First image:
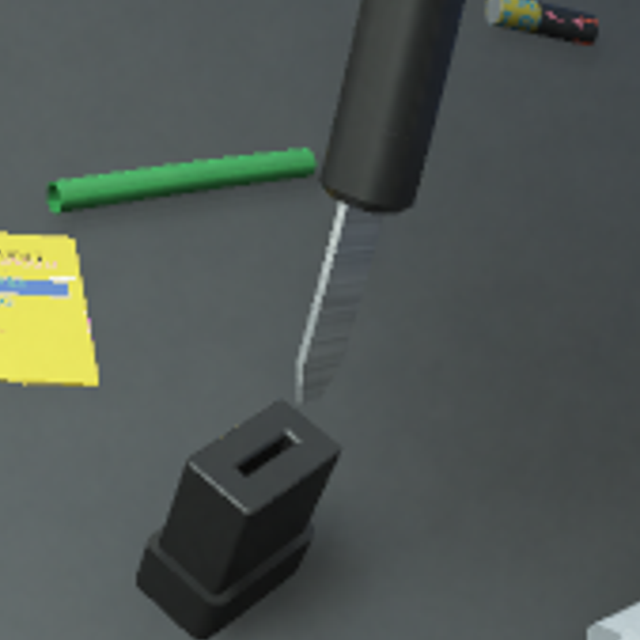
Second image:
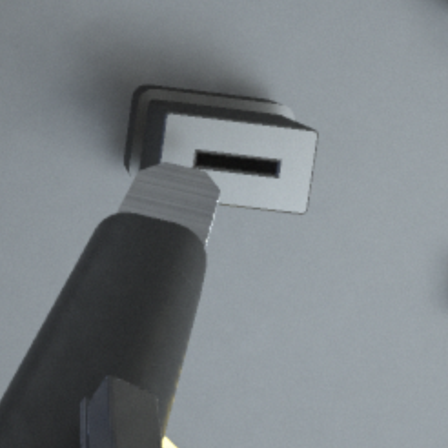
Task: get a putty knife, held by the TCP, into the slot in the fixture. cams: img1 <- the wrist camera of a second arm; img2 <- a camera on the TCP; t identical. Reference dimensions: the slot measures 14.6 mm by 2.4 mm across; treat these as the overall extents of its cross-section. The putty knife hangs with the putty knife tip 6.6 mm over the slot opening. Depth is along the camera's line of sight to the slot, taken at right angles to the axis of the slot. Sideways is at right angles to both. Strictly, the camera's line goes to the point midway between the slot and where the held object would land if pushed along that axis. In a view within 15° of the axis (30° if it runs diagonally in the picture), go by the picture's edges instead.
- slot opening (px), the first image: (267, 452)
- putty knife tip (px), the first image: (309, 400)
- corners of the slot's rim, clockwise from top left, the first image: (236, 466), (287, 432), (297, 440), (246, 474)
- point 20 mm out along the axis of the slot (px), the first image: (300, 369)
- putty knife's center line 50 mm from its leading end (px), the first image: (383, 127)
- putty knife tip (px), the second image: (184, 168)
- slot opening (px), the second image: (237, 163)
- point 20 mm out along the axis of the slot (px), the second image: (265, 184)
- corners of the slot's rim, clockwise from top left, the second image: (197, 152), (278, 162), (276, 175), (195, 165)
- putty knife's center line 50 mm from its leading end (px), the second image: (129, 307)
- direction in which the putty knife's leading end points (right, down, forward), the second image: [0.25, -0.25, 0.93]
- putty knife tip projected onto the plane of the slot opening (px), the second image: (178, 161)
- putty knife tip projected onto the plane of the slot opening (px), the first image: (298, 426)

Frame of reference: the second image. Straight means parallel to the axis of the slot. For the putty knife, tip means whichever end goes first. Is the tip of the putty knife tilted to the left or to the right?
The tip is tilted to the right.

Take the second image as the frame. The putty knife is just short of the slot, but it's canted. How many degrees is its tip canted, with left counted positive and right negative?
-16.8°

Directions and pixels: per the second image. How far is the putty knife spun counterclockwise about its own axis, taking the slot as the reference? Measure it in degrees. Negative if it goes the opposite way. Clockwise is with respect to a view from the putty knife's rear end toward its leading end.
-2.1

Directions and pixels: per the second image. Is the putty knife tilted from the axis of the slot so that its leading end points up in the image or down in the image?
up

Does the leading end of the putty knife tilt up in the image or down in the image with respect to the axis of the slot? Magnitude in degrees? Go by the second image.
up, 10.4 degrees
